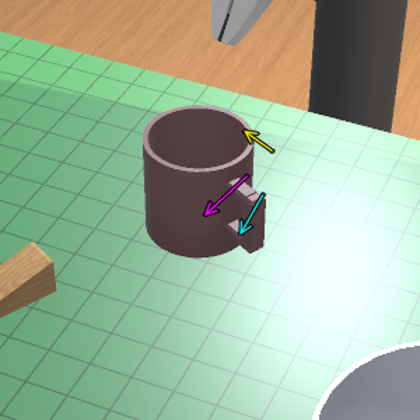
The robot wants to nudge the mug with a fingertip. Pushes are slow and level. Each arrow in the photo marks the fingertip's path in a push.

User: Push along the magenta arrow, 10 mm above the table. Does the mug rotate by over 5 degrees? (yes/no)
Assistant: no
